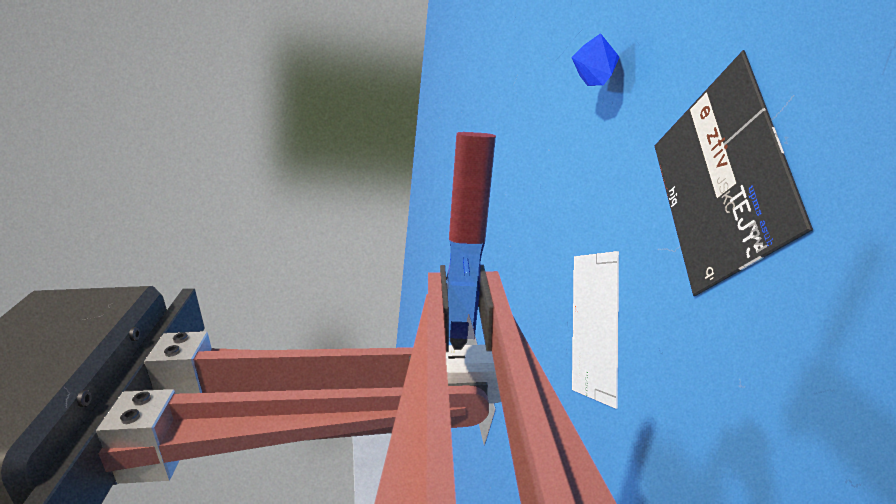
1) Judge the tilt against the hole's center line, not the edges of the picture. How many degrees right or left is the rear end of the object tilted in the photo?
3.8° right.

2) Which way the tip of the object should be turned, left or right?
It should be turned to the right.

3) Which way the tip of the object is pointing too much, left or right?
It points too much to the left.

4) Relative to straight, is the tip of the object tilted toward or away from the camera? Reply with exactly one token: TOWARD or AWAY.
TOWARD

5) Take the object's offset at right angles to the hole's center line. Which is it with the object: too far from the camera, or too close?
Too close to the camera, 6.9 mm.
